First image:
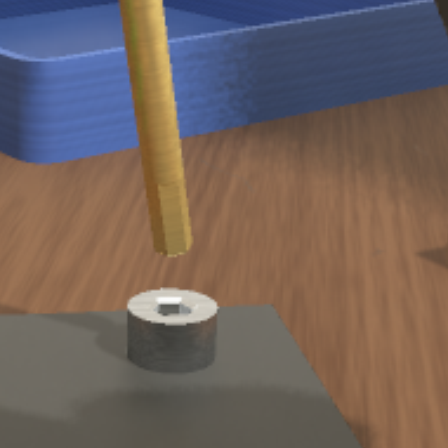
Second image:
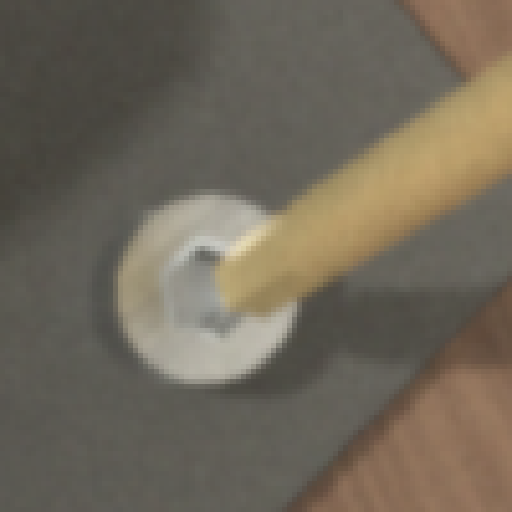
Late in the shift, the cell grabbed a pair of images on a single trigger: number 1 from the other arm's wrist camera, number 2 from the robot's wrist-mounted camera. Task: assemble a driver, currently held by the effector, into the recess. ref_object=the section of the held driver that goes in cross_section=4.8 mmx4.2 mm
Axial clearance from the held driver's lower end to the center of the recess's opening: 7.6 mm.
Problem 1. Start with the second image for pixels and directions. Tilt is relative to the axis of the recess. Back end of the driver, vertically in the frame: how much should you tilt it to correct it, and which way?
9°, down

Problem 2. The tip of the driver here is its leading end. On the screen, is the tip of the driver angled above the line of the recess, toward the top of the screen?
No

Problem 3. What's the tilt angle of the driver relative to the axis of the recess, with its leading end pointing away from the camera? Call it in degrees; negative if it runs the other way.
-5

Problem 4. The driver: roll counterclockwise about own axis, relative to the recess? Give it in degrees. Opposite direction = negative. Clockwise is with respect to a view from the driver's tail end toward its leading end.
+3

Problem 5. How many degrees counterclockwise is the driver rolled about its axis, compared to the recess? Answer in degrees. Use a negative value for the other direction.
+3
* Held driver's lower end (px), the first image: [173, 249]
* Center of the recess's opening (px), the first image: [172, 306]
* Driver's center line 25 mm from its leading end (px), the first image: [147, 56]
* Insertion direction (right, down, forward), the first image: [0.04, 0.92, 0.39]
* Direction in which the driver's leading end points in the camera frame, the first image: [0.20, 0.86, 0.47]
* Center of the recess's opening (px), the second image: [209, 287]
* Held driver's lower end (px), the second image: [250, 280]
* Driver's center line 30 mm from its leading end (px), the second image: [477, 135]
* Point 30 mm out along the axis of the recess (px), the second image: [385, 255]
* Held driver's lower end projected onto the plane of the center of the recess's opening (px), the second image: [211, 288]
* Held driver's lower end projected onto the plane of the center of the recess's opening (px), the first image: [171, 305]
